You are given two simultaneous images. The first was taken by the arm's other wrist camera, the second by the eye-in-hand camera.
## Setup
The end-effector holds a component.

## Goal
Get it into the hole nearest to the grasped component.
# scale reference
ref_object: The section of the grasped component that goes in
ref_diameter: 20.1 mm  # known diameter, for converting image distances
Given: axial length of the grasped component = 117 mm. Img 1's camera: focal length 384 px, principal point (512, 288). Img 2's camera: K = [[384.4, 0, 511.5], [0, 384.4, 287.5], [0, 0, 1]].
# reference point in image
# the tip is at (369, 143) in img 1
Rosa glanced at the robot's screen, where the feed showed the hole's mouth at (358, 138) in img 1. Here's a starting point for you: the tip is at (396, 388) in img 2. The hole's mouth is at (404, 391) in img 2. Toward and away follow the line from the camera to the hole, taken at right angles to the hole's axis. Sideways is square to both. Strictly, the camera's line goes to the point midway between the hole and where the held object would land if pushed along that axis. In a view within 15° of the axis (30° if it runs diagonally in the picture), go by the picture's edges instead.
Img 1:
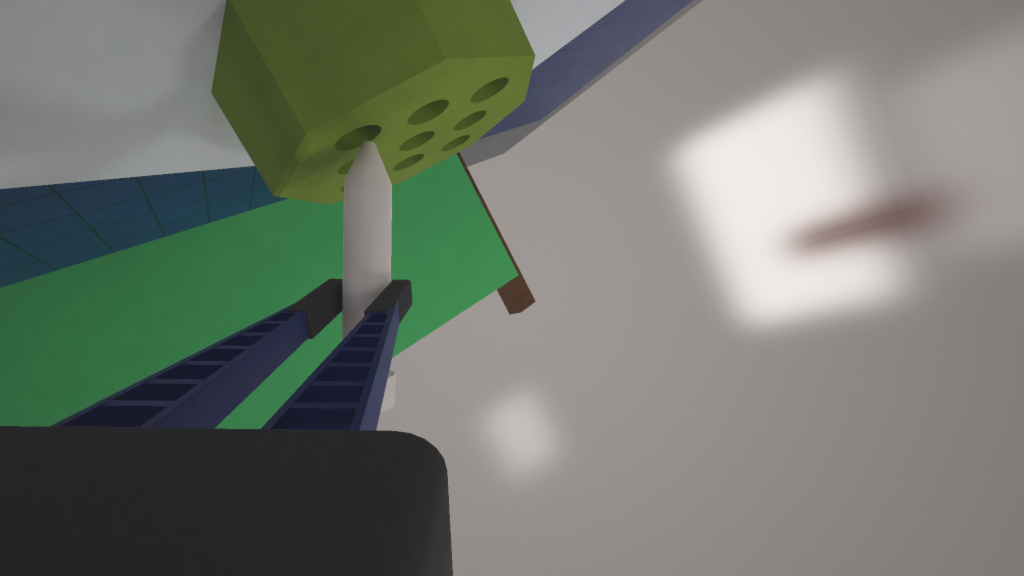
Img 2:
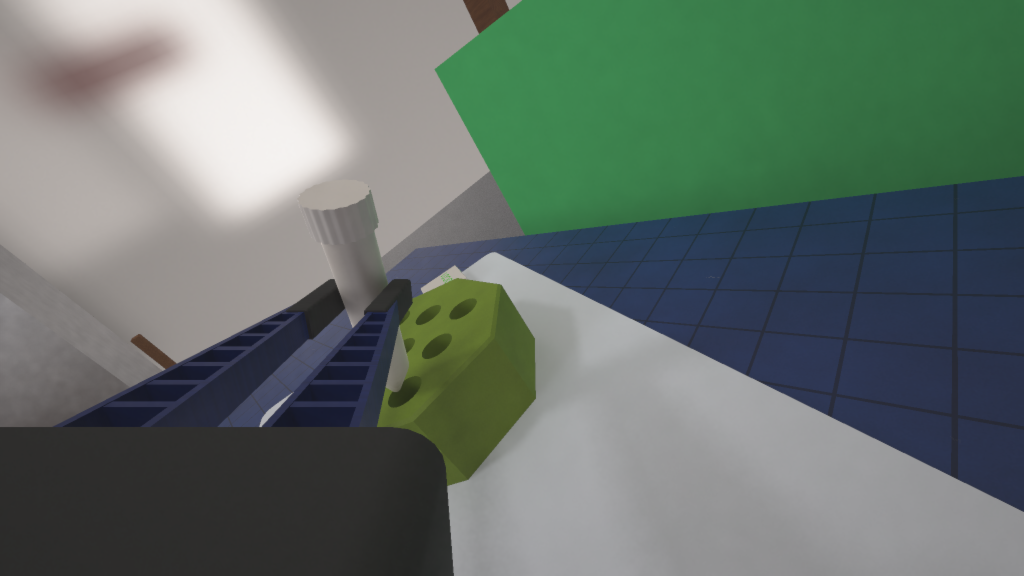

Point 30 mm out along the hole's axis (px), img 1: (392, 199)
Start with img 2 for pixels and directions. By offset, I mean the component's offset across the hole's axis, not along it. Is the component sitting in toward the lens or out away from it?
out
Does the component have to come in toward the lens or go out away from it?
in
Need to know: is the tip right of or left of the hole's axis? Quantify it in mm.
Left, 2.2 mm
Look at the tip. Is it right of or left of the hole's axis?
Left
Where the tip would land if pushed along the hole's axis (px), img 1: (364, 135)
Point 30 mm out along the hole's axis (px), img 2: (371, 354)
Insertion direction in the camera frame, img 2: [0.47, 0.77, 0.44]
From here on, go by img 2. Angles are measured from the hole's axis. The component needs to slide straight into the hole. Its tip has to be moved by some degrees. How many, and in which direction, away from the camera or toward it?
26 degrees, toward the camera.
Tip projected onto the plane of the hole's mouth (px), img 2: (400, 392)
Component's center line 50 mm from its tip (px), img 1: (367, 255)
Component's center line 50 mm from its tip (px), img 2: (376, 324)
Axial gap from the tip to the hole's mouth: 3.9 mm
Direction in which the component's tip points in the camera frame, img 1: [0.01, -1.00, 0.00]
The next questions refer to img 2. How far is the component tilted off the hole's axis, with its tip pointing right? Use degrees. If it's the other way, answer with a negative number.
-15
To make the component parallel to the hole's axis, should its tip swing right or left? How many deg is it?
Right, 15°
